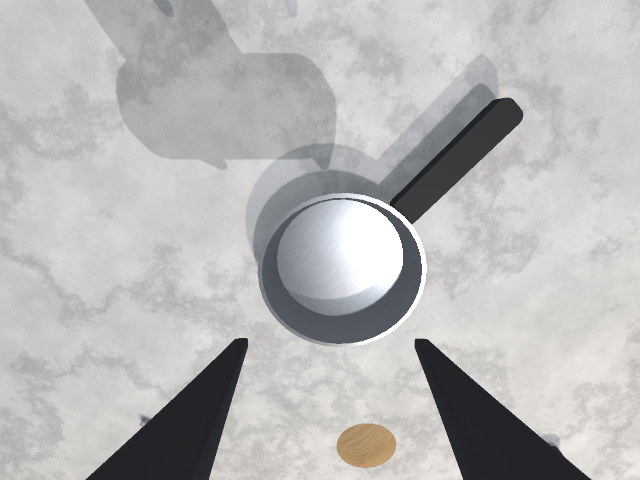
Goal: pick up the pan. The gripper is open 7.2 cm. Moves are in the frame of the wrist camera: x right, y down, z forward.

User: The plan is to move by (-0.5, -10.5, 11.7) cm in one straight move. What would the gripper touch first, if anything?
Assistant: Nothing

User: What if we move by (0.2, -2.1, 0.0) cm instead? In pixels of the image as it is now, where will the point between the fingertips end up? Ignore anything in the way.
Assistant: (336, 293)

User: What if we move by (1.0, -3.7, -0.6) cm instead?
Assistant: (355, 256)
